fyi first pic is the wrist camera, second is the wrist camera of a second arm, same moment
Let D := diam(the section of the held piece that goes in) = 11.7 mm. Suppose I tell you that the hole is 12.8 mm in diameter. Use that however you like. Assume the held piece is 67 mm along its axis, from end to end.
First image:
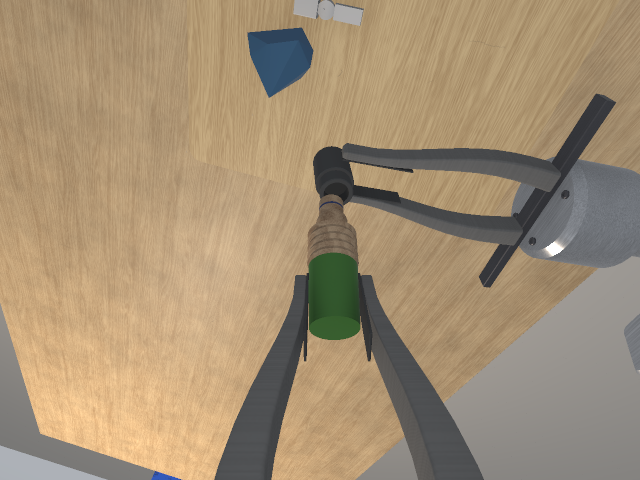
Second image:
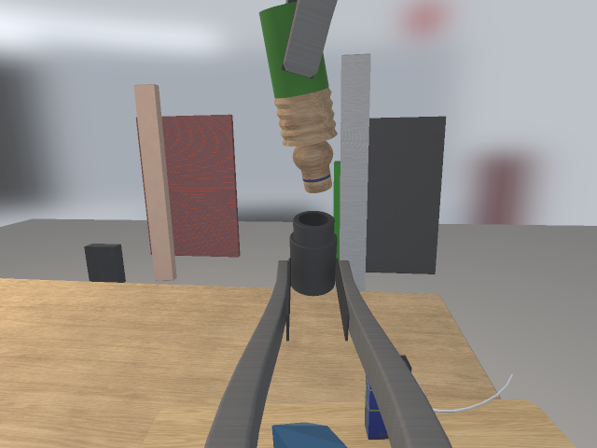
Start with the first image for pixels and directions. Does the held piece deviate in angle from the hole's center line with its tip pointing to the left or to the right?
Right

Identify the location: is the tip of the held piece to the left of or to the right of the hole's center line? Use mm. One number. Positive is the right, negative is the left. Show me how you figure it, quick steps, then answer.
Tip at [331, 202], hole at [336, 193]
Gap along the axis ≈ 12.2 mm
Pushed straight in, it lands at [328, 189]
Its miss has a component of 6.7 px to the left
Scale that way ≈ 1.96 px/mm
Offset = 6.7 / 1.96 = 3.4 mm
Answer: -3.4

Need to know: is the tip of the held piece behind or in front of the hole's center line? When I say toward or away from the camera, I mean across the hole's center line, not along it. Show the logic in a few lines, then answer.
The first image: tip at [331, 202], hole at [336, 193]
The second image: tip at [318, 188], hole at [313, 218]
Let g be the gap along the axis, d the offset away from the first image's camera, and s the offset to the right in the first image
s ≈ -3.4 mm
In the first image it looks 3.9 mm out along the axis: 0.55 g + 0.83 d + 0.01 s = 3.9
In the second image it looks 12.9 mm out along the axis: 0.9 g - 0.17 d - 0.4 s = 12.9
Solving: g = 12.2 mm, d = -3.3 mm
Answer: In front

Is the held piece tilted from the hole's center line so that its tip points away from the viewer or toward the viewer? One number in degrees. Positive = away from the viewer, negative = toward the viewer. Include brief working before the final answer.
If it were straight, the held piece would be seen about 35° from end-on
It's seen about 45° from end-on
Its tail end leans 45 - 35 = 10° away from the viewer, so its tip points toward the viewer
Answer: -10
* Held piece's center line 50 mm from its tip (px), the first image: [333, 290]
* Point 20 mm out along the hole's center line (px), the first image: [340, 216]
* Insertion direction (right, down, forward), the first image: [-0.07, -0.64, 0.77]
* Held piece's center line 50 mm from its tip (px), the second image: [295, 59]
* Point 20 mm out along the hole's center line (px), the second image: [314, 173]
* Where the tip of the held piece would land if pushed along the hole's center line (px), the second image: [317, 214]

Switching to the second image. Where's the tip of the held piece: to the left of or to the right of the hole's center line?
Right

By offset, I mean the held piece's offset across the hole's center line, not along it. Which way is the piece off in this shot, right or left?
It's off to the right.

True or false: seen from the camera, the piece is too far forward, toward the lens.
False

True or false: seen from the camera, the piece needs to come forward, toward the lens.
True
